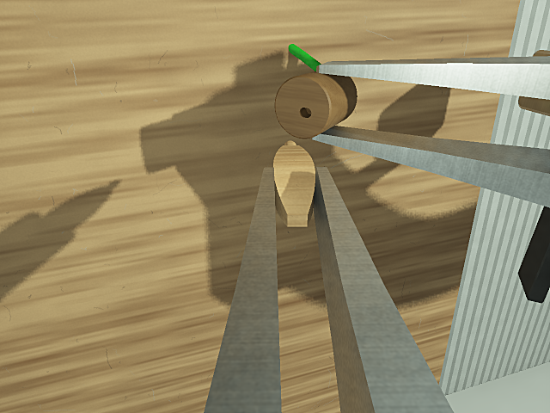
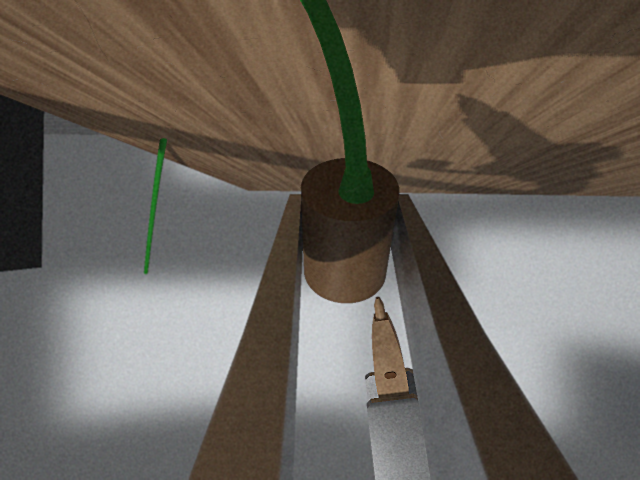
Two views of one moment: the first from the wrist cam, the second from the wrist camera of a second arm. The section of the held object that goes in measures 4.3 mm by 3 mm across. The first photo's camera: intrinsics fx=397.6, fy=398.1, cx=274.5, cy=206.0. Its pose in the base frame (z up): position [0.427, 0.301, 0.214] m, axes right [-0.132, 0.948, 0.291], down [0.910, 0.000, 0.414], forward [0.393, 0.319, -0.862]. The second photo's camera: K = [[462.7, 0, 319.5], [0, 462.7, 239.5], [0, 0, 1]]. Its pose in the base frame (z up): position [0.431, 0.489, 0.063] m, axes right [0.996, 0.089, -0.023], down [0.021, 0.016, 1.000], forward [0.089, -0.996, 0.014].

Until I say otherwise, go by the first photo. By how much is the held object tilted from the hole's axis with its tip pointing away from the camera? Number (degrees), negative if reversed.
20
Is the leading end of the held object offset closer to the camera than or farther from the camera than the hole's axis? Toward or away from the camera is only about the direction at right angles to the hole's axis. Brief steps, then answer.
The first photo: tip at (289, 142), hole at (305, 112)
The second photo: tip at (377, 297), hole at (350, 276)
Let g be the gap along the axis, d the offset away from the first photo's camera, and s the offset downward in the first photo
s ≈ 7.2 mm
In the first photo it looks 9.1 mm out along the axis: 0.44 g + 0.9 d - 0.05 s = 9.1
In the second photo it looks 5.7 mm out along the axis: 0.64 g - 0.69 d + 0.35 s = 5.7
Solving: g = 10.7 mm, d = 5.3 mm
=> Farther
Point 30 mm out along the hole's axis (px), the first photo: (266, 129)
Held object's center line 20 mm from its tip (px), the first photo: (292, 171)
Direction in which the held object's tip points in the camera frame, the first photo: [-0.02, -0.60, 0.80]
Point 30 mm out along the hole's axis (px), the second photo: (345, 334)
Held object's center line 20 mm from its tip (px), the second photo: (387, 355)
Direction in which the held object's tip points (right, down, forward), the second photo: [-0.18, -0.94, -0.27]
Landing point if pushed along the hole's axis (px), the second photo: (381, 274)
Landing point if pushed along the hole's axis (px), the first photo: (302, 135)
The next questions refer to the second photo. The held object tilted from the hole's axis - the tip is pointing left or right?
Left
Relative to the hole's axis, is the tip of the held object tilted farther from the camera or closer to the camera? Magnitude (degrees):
28° farther
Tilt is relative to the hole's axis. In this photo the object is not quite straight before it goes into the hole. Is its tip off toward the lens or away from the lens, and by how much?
Away from the lens, 28°
